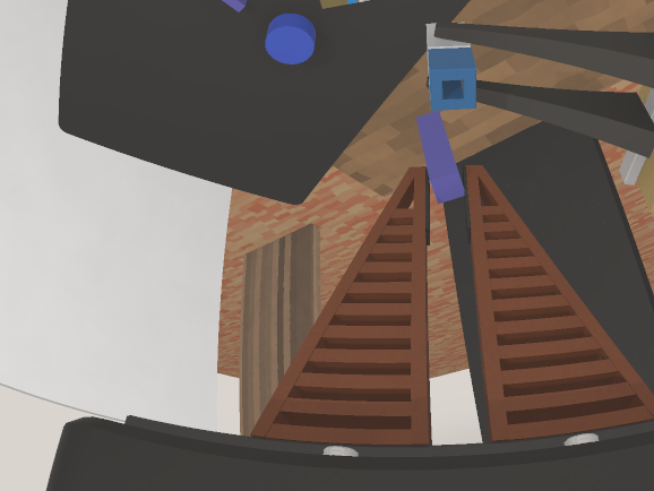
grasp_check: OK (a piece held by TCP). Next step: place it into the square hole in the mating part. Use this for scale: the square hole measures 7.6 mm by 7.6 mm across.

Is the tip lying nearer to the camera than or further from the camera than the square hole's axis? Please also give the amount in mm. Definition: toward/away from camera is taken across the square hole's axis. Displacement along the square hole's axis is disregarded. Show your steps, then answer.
Tip at (430, 123), square hole at (453, 90)
Gap along the axis ≈ 28.3 mm
Pushed straight in, it lands at (427, 81)
Its miss has a component of 12.0 px nearer to the camera
Scale that way ≈ 2.48 px/mm
Offset = 12.0 / 2.48 = 4.8 mm
Answer: 4.8 mm nearer
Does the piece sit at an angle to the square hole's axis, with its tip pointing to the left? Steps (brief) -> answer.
Tip at (430, 123)
30 mm back along its center line: (444, 173)
If it were straight, that would be at (435, 185)
The difference has a component of 10.1 px to the right
At about 3.91 px/mm, that's 10.1 / 3.91 = 2.6 mm
Its rear end leans asin(2.6 / 30) = 5° that way, so its tip points to the left
Answer: Yes
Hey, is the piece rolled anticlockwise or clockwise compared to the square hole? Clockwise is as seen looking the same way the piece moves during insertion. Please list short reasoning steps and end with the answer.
Across its tip, its midline runs from (419, 127) to (442, 120)
Matched to the square hole, that would run from (419, 124) to (442, 122)
So it's rolled about 14° anticlockwise
Answer: Anticlockwise
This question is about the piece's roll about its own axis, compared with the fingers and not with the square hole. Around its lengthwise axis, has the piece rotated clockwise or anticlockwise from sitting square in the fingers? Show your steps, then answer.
Across its tip, its midline runs from (419, 127) to (442, 120)
Square in the fingers, that would run from (419, 124) to (442, 122)
So it's rolled about 14° anticlockwise
Answer: Anticlockwise
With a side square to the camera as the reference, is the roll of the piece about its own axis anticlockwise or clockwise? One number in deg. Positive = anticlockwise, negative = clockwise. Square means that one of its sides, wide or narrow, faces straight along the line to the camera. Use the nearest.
+3
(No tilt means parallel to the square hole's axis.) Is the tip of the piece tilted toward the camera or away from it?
away
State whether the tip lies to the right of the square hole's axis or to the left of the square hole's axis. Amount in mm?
8.6 mm left
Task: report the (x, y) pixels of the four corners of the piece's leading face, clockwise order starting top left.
(416, 117), (438, 110), (445, 130), (423, 137)
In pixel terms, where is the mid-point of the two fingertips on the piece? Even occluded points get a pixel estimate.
(446, 174)
